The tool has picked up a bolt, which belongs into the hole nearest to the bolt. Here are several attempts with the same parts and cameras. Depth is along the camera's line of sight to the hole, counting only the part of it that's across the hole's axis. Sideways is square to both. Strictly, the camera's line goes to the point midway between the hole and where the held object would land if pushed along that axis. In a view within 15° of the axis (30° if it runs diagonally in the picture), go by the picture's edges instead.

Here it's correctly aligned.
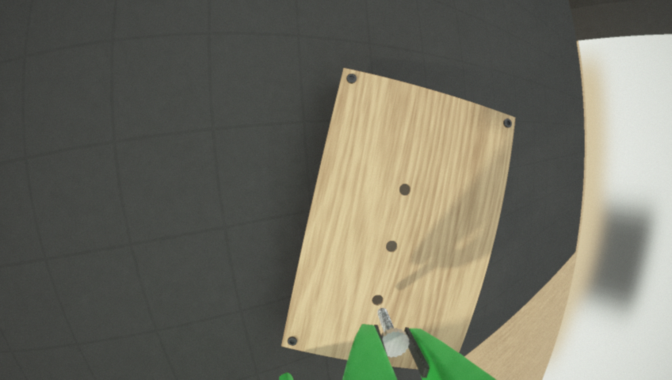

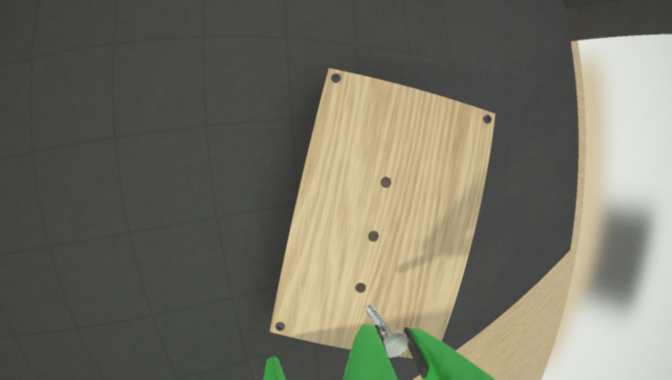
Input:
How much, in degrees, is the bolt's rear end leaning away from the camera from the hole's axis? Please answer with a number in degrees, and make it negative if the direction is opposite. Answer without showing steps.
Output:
7
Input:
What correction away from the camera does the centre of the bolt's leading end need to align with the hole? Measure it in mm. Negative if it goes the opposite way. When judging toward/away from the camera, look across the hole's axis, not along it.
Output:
-2.4
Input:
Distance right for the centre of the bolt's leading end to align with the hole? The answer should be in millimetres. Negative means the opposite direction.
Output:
-1.7
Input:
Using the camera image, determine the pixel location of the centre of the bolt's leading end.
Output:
[369, 308]
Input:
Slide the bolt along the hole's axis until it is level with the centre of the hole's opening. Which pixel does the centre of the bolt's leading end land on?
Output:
[364, 290]

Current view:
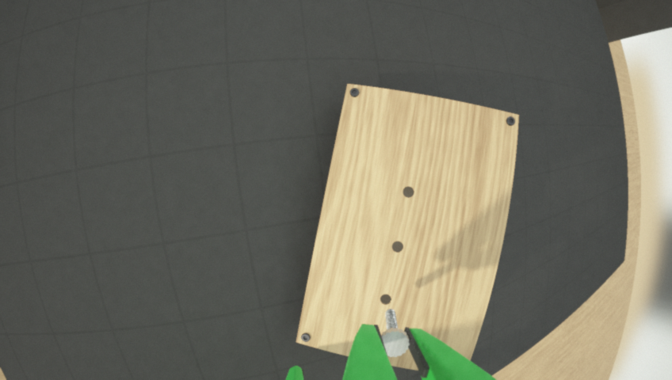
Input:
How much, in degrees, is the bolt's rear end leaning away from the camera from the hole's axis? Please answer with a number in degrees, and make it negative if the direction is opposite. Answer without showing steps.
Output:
3
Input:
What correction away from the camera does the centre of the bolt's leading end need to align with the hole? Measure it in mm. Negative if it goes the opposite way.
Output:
-0.7
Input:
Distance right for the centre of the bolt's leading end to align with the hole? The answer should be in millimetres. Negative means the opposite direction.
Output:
-3.1
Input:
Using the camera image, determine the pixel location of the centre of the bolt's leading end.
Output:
[390, 313]
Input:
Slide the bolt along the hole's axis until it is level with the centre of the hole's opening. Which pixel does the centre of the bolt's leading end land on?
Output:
[390, 300]

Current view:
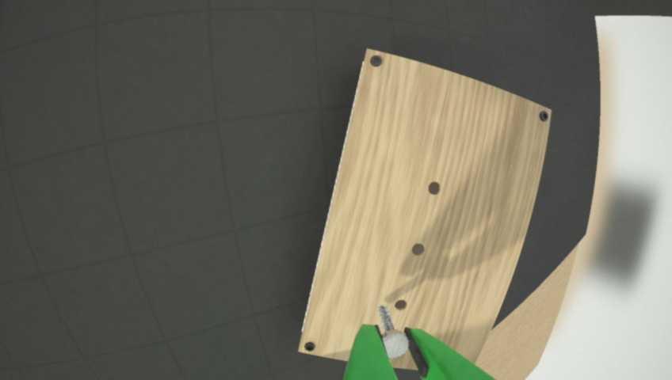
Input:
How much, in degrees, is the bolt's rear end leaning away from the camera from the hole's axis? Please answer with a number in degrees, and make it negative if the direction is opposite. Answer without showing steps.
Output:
-2
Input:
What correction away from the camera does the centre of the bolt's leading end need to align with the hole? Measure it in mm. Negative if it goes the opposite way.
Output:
4.4
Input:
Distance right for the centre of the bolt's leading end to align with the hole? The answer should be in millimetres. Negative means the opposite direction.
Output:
9.3
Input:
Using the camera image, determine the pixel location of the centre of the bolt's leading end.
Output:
[382, 309]
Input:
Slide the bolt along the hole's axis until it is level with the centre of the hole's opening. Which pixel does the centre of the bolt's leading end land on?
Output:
[381, 304]

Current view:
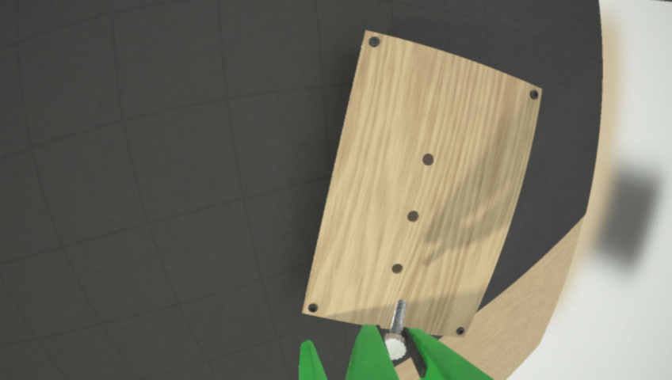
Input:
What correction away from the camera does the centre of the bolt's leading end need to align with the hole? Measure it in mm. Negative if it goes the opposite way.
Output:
-6.4
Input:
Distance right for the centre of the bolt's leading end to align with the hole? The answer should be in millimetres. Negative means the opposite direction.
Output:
3.4
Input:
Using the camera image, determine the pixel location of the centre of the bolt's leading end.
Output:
[401, 303]
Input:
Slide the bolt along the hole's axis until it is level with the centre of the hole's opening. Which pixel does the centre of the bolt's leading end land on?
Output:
[394, 280]

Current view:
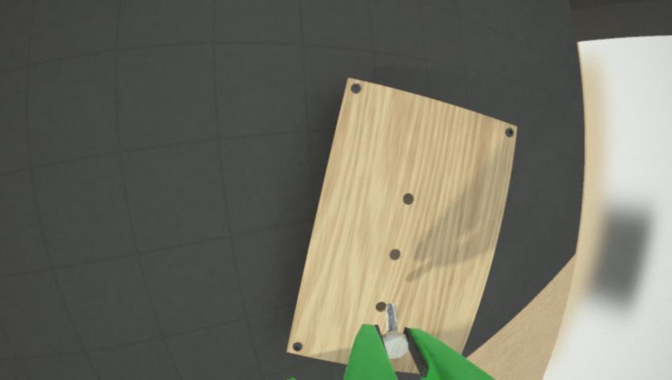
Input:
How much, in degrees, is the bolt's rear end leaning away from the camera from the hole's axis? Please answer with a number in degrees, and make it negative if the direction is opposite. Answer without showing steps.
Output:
3
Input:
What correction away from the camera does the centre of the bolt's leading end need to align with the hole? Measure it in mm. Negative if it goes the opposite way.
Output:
6.2
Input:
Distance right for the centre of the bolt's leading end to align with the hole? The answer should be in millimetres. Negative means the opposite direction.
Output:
-4.6
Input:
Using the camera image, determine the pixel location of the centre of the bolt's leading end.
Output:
[390, 307]
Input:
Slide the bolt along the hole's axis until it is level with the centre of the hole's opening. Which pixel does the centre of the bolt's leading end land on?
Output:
[384, 294]
